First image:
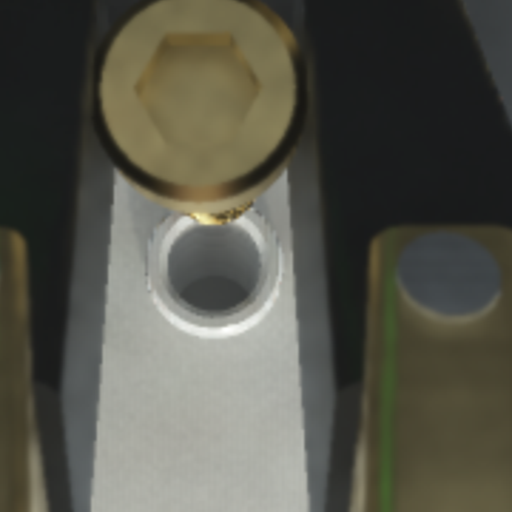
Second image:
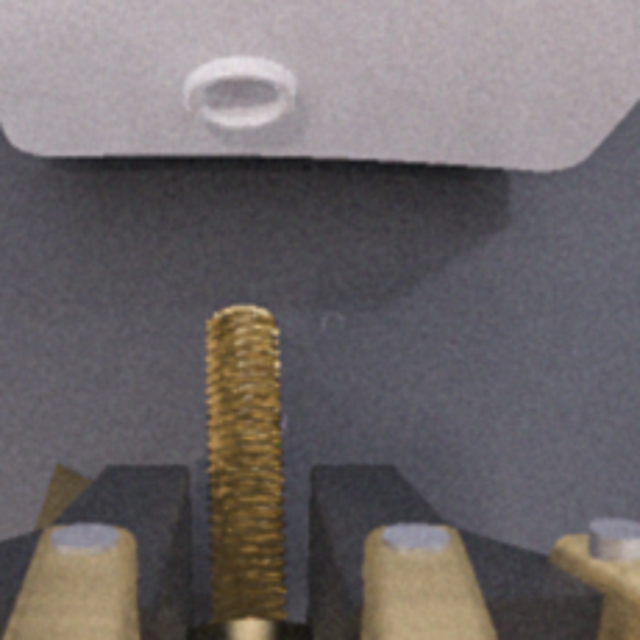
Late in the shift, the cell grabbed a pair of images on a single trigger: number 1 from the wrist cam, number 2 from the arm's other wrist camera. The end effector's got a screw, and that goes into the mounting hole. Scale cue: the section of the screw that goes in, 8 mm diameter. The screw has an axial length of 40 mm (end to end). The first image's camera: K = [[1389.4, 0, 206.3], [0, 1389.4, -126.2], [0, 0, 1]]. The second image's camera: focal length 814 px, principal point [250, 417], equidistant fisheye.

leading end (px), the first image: [213, 176]
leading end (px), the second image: [241, 322]
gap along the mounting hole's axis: 29 mm
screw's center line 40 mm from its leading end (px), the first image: [198, 88]
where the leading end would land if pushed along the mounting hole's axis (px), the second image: [241, 99]
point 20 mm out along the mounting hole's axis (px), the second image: [241, 251]
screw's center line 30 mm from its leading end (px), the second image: [248, 595]

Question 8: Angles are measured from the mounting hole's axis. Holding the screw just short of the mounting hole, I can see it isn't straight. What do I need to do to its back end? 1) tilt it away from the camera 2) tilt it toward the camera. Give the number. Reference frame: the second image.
1

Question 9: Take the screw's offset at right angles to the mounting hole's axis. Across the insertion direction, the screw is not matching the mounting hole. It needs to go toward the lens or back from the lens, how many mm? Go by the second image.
Back from the lens, 1 mm.
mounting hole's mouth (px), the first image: [214, 261]
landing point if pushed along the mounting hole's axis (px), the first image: [213, 270]
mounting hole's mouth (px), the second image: [241, 103]
